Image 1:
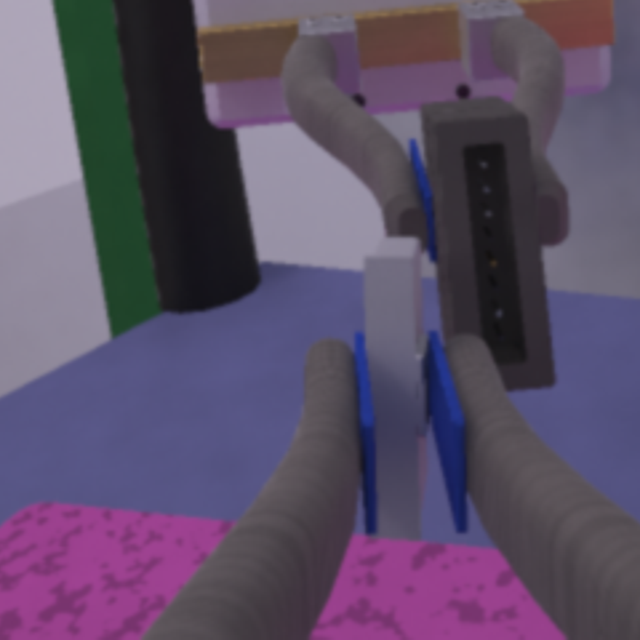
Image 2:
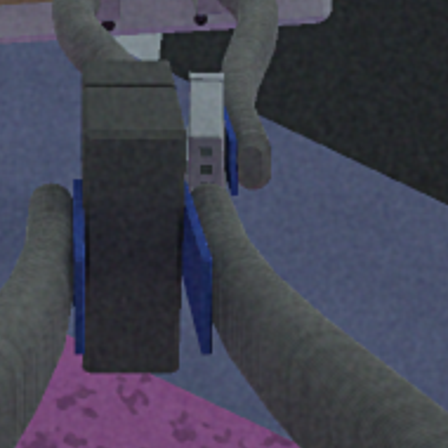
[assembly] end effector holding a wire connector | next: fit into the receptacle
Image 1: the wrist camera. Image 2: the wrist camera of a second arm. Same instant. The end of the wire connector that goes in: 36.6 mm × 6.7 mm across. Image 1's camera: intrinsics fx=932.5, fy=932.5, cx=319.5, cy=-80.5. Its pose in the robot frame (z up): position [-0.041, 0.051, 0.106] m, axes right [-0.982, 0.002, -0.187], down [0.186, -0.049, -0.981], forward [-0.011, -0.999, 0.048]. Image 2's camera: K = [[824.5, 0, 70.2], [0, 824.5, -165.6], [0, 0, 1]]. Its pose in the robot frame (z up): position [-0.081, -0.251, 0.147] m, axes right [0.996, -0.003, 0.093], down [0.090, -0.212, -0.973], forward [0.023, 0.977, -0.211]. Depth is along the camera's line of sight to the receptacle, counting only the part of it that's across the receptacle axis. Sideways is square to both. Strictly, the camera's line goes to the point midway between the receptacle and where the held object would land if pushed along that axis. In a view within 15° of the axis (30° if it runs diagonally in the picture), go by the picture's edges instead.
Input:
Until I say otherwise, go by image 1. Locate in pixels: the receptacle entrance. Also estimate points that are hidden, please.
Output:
x=494, y=253

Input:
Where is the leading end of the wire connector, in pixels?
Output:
x=403, y=353

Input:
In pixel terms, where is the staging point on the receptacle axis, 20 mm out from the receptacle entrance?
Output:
x=519, y=294

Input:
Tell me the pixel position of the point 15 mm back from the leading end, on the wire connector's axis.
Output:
x=394, y=384

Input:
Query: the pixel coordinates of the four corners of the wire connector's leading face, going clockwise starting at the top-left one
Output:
x=380, y=237, x=420, y=237, x=428, y=474, x=386, y=471

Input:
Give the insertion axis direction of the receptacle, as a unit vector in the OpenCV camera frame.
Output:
[0.00, 0.06, 1.00]

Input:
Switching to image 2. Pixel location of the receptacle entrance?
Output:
x=124, y=169

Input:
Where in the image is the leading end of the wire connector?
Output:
x=207, y=212

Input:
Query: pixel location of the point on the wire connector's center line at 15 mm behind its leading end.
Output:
x=208, y=161

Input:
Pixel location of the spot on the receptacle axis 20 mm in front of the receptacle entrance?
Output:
x=118, y=112

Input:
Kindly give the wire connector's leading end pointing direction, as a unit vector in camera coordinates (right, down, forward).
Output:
[-0.17, 0.32, -0.93]

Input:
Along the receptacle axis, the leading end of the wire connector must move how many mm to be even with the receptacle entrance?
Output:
4.8 mm

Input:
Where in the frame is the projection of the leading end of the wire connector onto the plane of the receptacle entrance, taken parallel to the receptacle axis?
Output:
x=211, y=229

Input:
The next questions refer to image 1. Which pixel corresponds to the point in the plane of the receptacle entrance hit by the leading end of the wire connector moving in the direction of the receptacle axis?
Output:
x=401, y=341

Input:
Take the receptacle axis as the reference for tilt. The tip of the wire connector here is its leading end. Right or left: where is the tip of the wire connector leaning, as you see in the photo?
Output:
right

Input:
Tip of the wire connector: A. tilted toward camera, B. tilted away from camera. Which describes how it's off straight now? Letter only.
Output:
B

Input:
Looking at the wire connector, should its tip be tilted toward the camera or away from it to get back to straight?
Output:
toward

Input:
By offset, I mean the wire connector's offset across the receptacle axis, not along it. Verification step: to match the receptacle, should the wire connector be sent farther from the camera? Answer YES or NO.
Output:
NO

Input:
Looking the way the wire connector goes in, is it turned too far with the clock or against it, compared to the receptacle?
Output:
With it

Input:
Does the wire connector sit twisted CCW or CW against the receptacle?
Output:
It sits twisted 4.0° CW.

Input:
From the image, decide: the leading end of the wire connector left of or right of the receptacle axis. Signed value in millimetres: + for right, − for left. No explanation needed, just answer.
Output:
-20.2

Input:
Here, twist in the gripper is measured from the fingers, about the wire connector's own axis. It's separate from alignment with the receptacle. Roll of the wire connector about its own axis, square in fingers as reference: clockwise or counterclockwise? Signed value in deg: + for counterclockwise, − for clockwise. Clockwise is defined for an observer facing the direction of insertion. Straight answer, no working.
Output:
-0.5

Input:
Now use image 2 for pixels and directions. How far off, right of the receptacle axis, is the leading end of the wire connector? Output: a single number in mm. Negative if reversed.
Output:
14.7

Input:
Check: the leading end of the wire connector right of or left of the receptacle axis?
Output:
right
